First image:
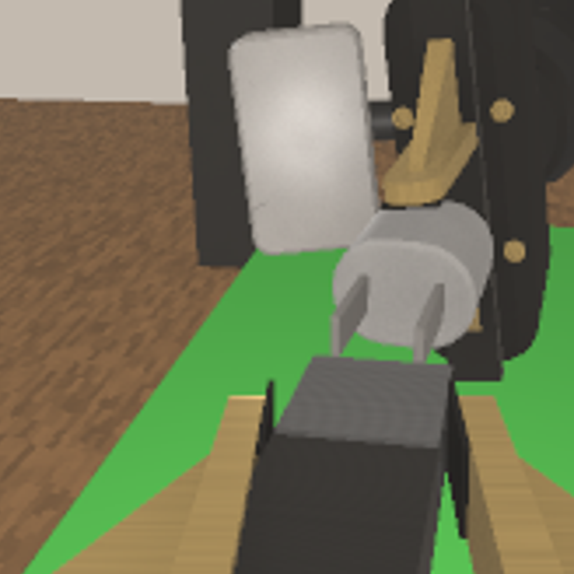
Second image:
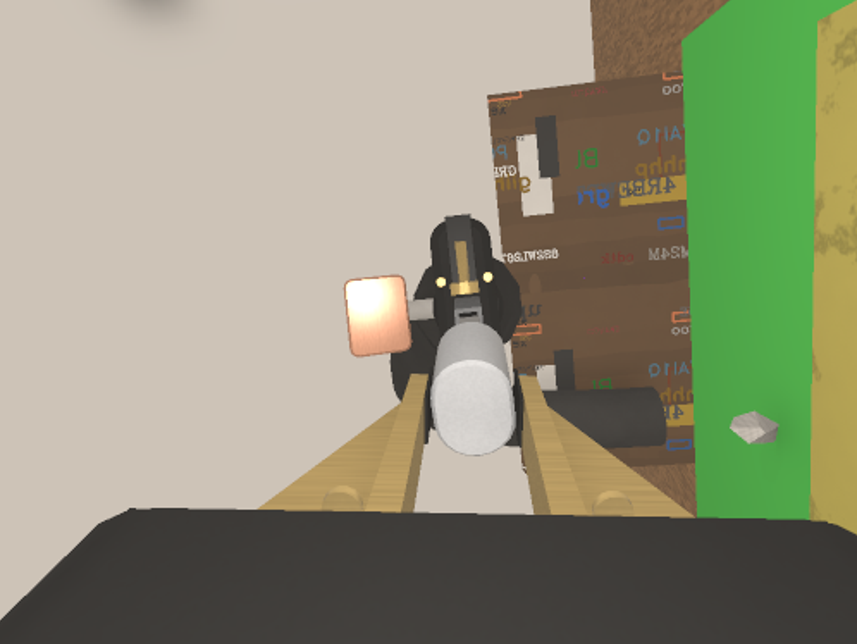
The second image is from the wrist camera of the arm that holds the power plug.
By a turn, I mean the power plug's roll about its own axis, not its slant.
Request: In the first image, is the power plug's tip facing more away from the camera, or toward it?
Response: Toward
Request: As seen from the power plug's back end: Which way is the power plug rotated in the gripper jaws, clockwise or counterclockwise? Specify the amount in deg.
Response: Counterclockwise, 8.2 degrees
